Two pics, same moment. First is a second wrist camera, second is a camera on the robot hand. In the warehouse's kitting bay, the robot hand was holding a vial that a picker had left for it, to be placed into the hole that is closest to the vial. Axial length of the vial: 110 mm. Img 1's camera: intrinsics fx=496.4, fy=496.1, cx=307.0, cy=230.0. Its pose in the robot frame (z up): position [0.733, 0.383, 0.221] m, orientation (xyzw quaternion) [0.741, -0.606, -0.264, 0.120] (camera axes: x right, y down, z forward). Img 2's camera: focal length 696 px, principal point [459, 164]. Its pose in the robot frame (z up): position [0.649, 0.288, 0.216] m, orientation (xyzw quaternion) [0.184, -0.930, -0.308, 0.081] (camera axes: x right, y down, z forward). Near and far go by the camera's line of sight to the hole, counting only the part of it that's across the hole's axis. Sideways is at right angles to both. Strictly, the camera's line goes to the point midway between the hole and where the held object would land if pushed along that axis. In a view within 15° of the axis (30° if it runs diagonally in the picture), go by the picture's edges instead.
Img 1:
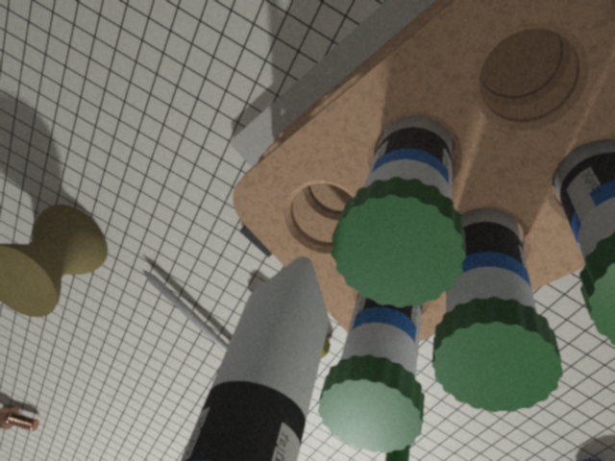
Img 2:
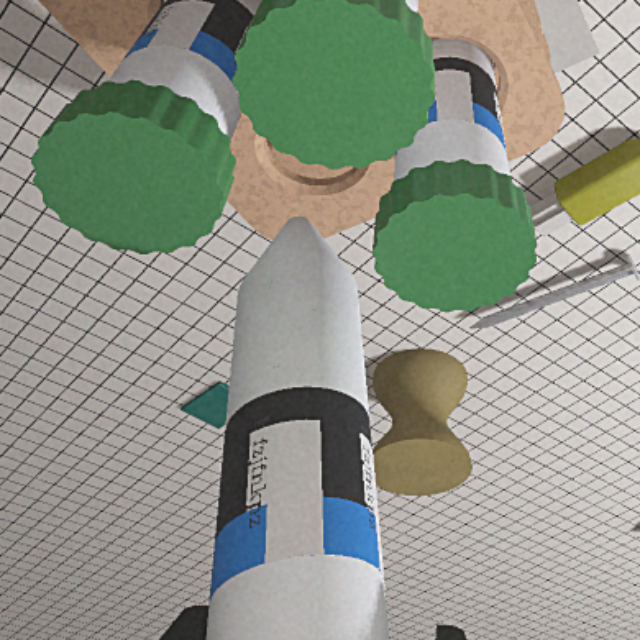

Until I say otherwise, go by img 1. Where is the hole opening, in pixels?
[323, 218]
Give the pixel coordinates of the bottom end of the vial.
[303, 263]
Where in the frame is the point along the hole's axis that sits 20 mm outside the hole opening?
[311, 246]
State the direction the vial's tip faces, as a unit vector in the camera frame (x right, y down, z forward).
[0.21, -0.62, 0.76]
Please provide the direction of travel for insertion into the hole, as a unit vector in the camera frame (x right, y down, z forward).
[0.25, -0.50, 0.83]
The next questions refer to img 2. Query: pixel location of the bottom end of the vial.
[298, 226]
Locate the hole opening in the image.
[313, 151]
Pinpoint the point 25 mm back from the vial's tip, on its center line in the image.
[298, 305]
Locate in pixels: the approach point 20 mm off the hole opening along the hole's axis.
[303, 198]
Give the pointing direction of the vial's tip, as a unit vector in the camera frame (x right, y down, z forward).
[-0.18, -0.60, 0.78]
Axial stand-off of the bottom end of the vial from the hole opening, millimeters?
30.3 mm
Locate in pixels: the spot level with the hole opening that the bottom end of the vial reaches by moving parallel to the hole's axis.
[315, 151]
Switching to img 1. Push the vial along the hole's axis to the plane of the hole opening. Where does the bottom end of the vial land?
[323, 219]
